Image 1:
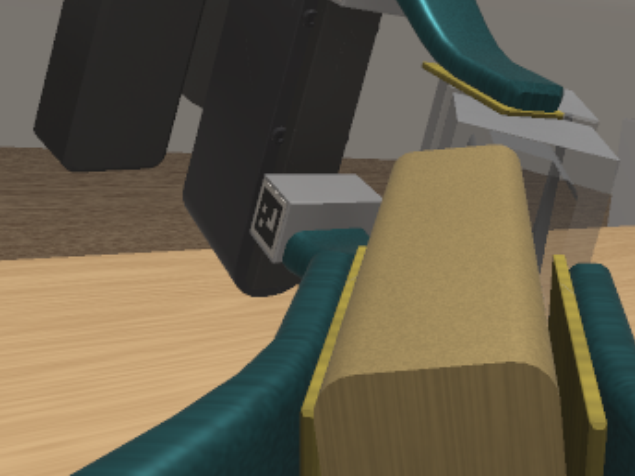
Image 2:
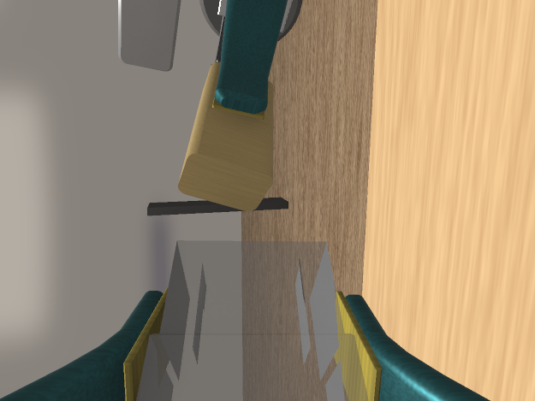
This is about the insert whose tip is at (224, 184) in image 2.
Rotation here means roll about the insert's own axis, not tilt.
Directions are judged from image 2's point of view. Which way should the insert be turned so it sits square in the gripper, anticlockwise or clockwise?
anticlockwise
